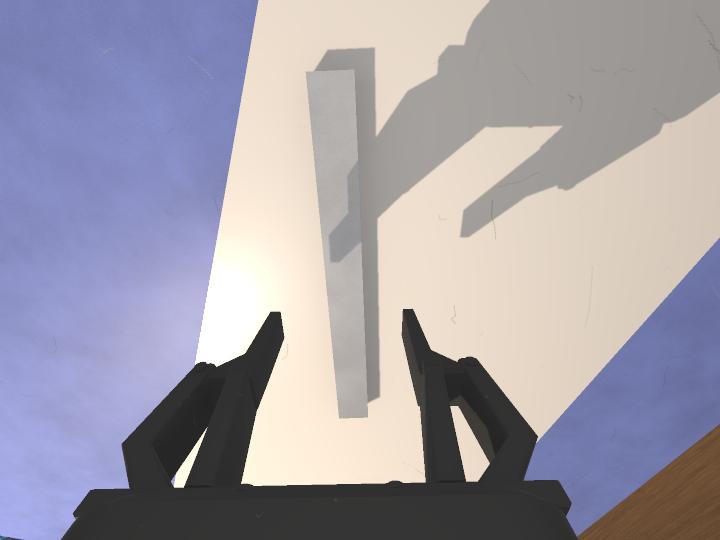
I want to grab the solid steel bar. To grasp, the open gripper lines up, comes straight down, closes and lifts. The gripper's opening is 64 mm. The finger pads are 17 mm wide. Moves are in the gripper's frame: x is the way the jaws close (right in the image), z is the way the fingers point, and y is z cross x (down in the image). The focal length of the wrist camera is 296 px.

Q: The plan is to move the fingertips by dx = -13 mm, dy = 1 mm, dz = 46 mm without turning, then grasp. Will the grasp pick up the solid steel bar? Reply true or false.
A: true

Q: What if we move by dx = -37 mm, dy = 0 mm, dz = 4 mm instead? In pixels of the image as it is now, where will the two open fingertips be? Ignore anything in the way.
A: (216, 321) and (333, 319)

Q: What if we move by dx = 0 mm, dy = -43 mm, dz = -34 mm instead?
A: (247, 281) and (419, 278)

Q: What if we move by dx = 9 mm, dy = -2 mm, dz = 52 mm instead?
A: (311, 278) and (404, 276)

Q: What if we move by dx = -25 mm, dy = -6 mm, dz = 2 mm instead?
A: (235, 313) and (355, 311)
